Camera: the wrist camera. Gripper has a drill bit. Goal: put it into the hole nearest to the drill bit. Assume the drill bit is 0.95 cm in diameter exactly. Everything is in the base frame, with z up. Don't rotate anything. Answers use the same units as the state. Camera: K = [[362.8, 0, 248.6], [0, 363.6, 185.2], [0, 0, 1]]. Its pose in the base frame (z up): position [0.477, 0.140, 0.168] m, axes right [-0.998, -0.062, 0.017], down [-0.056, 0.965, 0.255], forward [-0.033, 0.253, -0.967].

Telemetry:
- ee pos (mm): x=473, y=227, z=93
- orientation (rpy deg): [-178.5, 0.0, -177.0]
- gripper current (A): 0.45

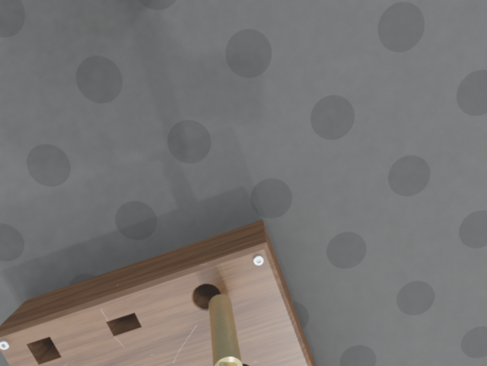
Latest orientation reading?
[-178.5, 0.0, -177.0]

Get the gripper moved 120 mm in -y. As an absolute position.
x=473, y=107, z=93

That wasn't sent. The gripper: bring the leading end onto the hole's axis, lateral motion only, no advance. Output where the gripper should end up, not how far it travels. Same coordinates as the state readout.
x=479, y=227, z=93
